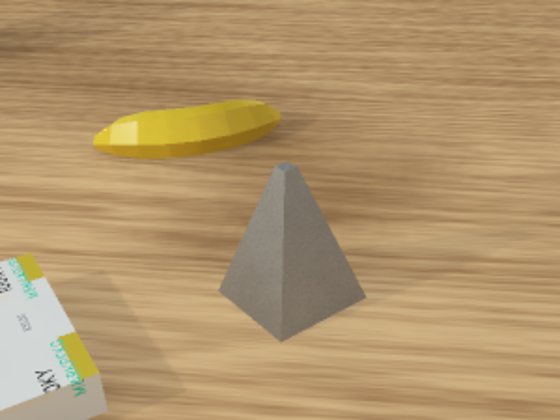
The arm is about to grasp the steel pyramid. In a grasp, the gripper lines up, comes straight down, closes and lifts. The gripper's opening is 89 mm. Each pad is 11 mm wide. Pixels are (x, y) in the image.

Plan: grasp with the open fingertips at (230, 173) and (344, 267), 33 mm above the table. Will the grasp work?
Yes.
